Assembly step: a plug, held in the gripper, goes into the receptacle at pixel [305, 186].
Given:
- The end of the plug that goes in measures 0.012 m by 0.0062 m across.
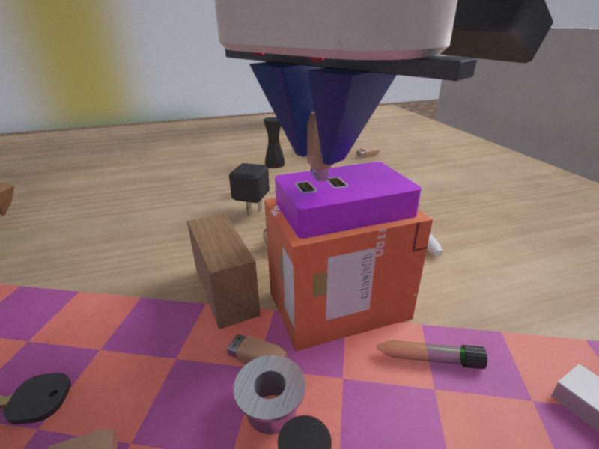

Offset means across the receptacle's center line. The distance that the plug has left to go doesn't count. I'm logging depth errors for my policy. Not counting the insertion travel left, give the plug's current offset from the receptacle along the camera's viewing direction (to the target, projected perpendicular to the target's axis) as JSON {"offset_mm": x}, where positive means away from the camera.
{"offset_mm": -2.6}
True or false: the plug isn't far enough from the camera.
True
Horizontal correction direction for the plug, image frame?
left
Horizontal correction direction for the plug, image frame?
left
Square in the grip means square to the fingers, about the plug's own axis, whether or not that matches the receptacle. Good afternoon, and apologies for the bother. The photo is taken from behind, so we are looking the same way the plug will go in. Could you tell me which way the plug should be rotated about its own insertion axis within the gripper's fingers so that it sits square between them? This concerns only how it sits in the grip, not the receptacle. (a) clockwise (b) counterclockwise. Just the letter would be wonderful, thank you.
b
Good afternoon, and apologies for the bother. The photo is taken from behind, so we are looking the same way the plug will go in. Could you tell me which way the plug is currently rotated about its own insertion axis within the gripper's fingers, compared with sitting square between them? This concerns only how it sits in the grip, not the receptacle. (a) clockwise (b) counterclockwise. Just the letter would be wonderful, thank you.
a
